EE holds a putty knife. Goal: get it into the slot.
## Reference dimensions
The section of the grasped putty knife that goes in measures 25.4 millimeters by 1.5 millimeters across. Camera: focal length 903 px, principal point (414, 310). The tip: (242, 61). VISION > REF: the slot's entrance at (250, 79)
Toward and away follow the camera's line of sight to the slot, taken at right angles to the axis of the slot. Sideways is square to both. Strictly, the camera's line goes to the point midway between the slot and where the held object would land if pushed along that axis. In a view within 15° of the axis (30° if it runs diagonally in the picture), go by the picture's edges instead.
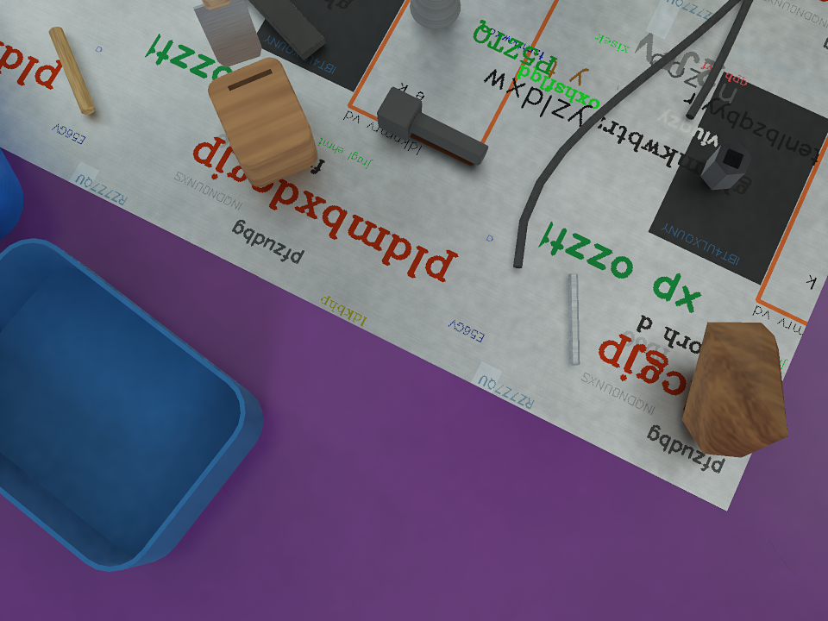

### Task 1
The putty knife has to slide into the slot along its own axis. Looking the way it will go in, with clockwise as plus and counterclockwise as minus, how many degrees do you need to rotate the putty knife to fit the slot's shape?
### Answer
-5°

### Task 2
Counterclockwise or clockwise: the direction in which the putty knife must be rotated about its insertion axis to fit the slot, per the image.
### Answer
counterclockwise

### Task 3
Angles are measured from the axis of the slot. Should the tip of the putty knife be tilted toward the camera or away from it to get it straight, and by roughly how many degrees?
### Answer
Away from the camera, 6°

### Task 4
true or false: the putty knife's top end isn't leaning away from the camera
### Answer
false

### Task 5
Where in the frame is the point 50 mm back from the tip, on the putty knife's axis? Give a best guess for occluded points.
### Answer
(220, 6)

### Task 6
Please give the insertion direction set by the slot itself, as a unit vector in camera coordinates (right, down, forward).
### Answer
[0.00, 0.20, 0.98]

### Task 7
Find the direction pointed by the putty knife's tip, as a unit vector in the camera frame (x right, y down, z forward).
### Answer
[0.05, 0.29, 0.96]

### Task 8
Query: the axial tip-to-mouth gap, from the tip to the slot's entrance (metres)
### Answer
0.0222 m

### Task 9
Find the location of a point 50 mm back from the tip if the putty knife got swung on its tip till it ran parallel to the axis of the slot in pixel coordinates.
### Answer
(224, 14)

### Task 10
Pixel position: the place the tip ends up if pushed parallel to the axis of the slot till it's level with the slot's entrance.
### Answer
(249, 79)
